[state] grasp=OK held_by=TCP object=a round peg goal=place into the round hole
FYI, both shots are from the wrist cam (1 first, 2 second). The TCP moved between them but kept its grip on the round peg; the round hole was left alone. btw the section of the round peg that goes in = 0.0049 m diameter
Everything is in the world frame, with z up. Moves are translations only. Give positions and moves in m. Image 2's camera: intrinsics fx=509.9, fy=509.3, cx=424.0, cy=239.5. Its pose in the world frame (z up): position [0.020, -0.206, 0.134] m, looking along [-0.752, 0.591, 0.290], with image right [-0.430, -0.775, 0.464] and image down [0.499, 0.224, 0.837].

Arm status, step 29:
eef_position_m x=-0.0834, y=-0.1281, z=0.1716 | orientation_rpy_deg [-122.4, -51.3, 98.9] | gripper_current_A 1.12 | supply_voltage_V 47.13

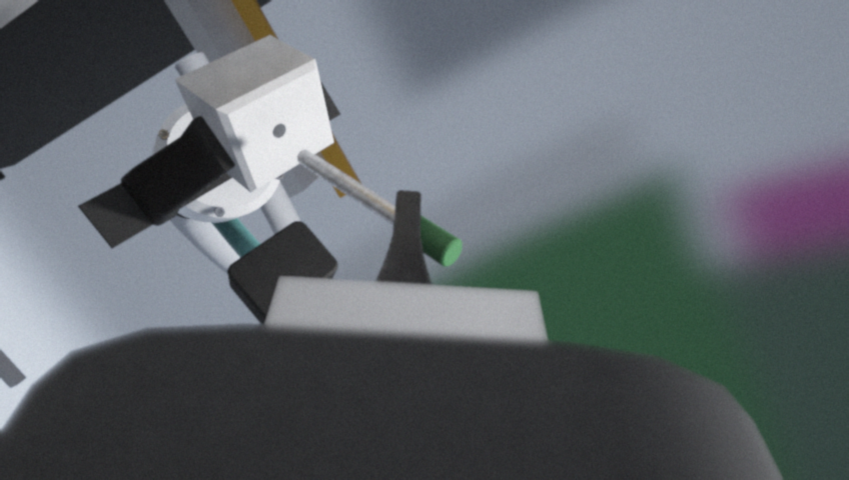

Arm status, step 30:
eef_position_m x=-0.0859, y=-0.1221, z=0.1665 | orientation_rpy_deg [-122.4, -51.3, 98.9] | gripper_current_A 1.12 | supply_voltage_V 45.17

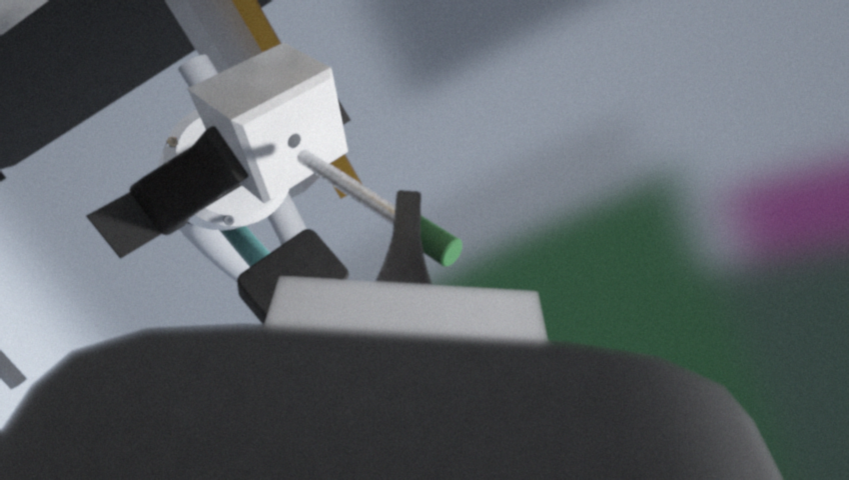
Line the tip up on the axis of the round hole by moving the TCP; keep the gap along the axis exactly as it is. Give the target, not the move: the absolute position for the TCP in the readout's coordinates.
x=-0.0889, y=-0.1231, z=0.1668
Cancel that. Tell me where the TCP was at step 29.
x=-0.0834, y=-0.1281, z=0.1716
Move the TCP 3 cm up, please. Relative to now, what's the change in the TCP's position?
x=0.0000, y=0.0000, z=0.0300
